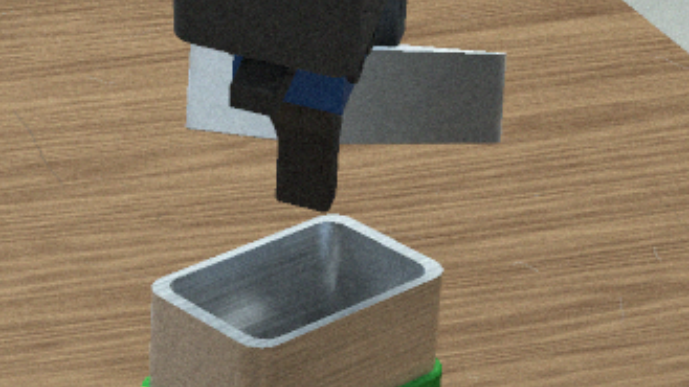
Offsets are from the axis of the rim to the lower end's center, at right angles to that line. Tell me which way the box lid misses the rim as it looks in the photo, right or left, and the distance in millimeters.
Right, 7.8 millimeters
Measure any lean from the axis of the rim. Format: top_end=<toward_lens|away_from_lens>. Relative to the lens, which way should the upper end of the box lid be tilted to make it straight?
top_end=toward_lens
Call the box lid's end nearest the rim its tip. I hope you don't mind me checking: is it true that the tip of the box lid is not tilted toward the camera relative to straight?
No
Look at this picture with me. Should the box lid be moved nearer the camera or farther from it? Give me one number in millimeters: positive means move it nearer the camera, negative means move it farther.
+2.3 mm
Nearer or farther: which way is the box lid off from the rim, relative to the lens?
Farther
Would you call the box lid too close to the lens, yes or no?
No
